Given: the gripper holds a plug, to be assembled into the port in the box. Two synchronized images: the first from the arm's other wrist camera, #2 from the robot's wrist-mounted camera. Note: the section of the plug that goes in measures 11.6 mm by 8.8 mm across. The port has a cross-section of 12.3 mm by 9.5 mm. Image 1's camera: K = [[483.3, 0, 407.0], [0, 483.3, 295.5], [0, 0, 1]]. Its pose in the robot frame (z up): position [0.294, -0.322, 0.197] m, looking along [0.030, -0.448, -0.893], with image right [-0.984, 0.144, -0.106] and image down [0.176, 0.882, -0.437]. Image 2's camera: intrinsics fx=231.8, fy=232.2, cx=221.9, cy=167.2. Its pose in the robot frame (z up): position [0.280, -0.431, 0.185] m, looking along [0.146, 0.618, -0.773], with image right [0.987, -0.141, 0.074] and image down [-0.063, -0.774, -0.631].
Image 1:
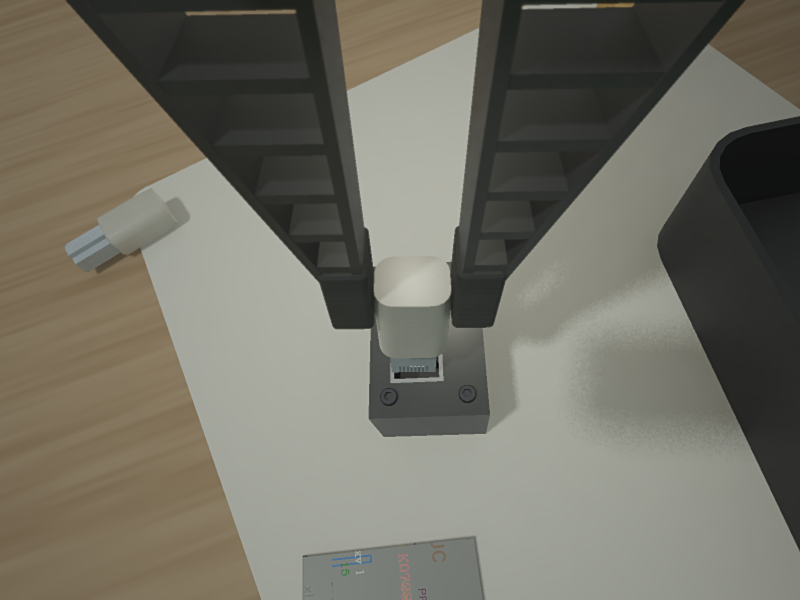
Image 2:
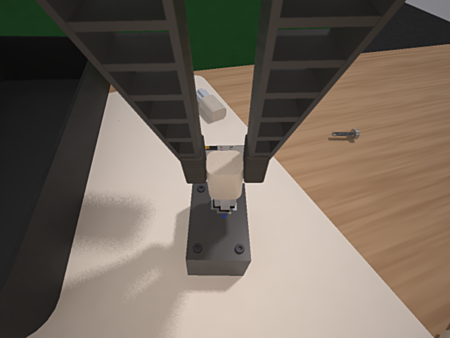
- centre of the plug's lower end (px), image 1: [413, 361]
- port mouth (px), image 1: [416, 365]
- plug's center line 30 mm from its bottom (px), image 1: [412, 302]
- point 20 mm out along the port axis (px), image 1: [408, 339]
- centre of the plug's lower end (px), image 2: [225, 200]
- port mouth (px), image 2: [223, 202]
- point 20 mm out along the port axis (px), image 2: [227, 182]
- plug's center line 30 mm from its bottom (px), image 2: [224, 172]
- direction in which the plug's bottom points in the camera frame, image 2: [0.02, 0.54, 0.84]
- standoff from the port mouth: 2.7 mm
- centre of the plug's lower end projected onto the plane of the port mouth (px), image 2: [224, 203]
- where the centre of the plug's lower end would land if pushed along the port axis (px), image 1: [414, 364]
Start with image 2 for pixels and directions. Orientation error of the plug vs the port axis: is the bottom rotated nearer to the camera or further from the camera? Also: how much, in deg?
further, 7 degrees
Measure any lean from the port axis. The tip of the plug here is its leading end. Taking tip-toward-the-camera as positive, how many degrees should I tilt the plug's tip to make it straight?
7 degrees
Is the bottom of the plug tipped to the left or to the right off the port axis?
right
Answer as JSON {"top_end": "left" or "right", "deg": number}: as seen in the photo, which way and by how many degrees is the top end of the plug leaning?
{"top_end": "left", "deg": 4}
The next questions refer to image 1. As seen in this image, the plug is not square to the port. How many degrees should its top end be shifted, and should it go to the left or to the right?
7 degrees, to the left
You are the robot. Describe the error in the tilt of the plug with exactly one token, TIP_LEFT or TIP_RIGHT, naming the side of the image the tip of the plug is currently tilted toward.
TIP_LEFT
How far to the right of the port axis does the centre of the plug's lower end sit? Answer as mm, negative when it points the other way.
-0.5
